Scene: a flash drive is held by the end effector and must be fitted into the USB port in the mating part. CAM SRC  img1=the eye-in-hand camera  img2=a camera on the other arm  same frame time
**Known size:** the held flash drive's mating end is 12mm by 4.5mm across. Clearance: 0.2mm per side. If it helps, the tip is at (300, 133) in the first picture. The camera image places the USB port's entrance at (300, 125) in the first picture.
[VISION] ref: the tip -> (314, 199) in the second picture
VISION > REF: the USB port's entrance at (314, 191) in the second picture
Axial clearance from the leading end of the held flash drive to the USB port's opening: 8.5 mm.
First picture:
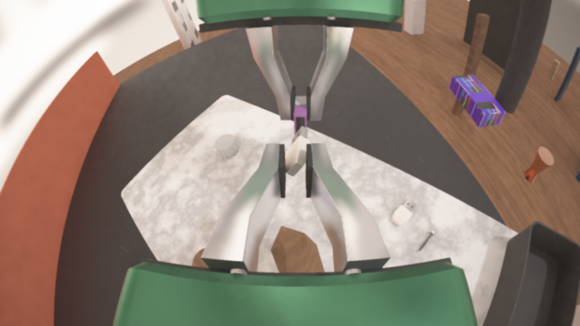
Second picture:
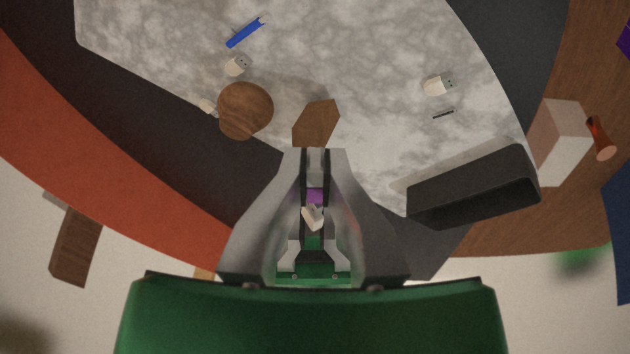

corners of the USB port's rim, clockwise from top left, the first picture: (296, 117), (304, 117), (304, 133), (296, 133)
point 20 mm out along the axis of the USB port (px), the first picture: (299, 146)
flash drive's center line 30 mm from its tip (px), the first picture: (294, 169)
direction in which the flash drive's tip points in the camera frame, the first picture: [0.12, -0.70, 0.70]
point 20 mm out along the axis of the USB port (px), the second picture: (314, 209)
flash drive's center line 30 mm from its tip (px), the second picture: (311, 223)
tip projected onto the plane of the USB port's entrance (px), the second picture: (314, 191)
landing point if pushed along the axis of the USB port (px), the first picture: (300, 125)
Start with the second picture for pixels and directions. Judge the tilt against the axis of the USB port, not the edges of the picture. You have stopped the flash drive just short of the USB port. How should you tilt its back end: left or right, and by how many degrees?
Right, 4°
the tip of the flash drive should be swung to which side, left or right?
left
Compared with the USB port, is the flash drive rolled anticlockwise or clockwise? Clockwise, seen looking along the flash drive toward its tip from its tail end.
clockwise
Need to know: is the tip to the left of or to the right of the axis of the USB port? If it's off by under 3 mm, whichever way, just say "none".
none
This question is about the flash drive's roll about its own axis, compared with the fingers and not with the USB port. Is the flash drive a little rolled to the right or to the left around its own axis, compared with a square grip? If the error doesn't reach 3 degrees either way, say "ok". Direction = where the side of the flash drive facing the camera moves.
right
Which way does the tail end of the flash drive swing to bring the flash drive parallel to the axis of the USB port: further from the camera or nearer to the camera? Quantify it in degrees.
0 degrees
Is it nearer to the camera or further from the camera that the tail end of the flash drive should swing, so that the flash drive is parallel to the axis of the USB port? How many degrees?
0 degrees
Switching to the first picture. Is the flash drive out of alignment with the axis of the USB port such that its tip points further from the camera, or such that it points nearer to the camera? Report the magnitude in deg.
0 degrees
